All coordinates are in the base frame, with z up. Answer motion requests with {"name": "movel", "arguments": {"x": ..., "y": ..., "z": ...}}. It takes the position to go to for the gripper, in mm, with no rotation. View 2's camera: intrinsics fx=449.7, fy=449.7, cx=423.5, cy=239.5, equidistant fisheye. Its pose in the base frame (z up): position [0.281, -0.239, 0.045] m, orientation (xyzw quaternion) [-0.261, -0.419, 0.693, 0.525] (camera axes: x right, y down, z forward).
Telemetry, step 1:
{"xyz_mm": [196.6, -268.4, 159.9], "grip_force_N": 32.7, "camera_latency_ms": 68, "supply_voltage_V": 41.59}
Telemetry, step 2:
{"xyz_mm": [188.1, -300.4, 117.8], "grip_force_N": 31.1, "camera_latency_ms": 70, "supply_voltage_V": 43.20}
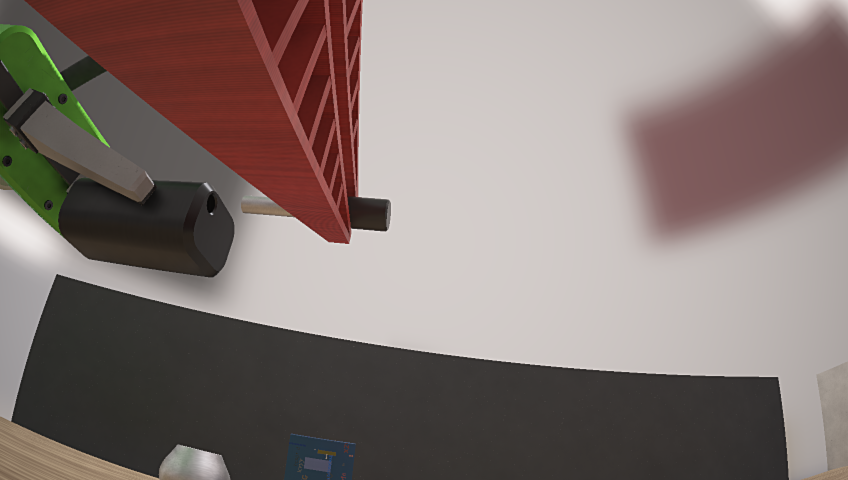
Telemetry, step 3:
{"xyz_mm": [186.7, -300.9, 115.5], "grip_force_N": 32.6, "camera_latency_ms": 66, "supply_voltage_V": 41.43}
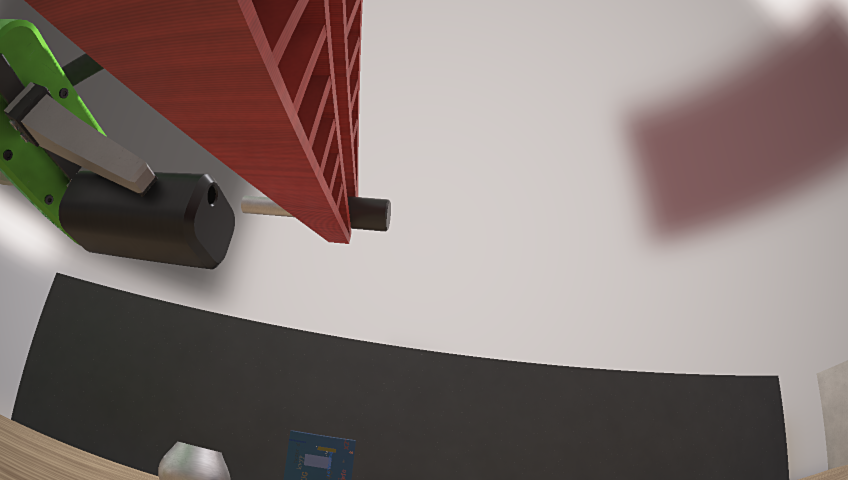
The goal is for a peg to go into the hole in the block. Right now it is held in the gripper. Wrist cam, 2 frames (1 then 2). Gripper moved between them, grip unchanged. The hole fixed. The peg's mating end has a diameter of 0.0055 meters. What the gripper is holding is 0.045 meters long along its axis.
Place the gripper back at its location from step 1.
{"name": "movel", "arguments": {"x": 196.6, "y": -268.4, "z": 159.9}}

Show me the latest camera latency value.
66 ms
